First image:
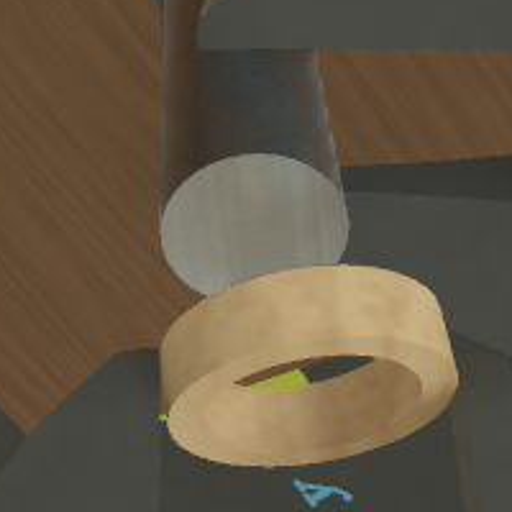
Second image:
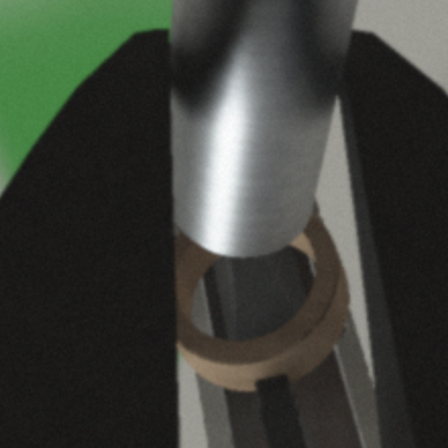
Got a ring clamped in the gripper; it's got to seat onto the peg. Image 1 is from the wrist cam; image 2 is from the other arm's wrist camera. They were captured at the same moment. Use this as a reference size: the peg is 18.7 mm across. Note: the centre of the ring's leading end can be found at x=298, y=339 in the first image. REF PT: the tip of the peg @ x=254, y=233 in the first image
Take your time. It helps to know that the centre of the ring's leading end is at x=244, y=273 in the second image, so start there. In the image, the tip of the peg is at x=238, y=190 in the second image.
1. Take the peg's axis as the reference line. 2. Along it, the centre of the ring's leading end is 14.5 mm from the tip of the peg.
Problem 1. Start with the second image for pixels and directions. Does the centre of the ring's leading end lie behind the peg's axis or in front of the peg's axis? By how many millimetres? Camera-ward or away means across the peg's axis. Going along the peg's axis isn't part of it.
3 mm in front

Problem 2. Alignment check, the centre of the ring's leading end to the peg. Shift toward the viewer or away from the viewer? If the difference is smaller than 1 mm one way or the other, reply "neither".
away

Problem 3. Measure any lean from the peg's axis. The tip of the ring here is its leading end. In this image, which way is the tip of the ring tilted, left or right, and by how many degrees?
Left, 20.3 degrees

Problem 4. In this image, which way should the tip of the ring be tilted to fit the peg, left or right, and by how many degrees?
Right, 20.3 degrees

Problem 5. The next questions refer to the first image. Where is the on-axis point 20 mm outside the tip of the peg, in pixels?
x=266, y=371

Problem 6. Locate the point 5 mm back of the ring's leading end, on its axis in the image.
x=308, y=388

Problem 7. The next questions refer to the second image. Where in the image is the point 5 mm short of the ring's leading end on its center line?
x=254, y=293

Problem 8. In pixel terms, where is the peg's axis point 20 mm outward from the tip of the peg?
x=228, y=273

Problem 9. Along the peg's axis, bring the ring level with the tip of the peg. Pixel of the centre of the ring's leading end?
x=253, y=212

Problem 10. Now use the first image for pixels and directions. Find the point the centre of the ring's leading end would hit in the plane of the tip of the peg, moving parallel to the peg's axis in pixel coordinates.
x=286, y=242
